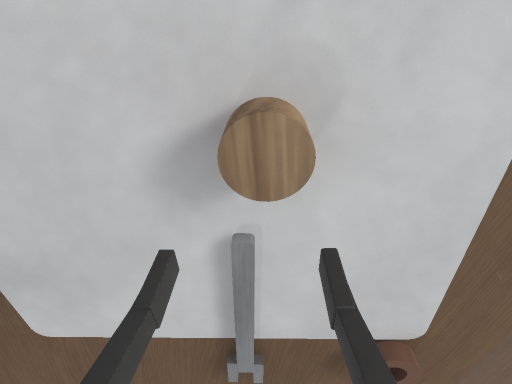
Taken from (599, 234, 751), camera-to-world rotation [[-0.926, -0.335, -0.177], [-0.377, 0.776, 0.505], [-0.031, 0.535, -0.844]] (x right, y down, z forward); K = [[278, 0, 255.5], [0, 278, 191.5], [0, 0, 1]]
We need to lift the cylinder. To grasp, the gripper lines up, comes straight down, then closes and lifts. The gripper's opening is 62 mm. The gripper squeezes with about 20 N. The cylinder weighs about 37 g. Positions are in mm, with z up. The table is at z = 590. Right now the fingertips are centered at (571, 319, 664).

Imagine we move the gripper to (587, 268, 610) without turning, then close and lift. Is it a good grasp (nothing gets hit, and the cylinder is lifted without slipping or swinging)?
No.

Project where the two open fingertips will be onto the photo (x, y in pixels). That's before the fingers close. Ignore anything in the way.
(199, 104) and (323, 99)

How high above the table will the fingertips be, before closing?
20 mm
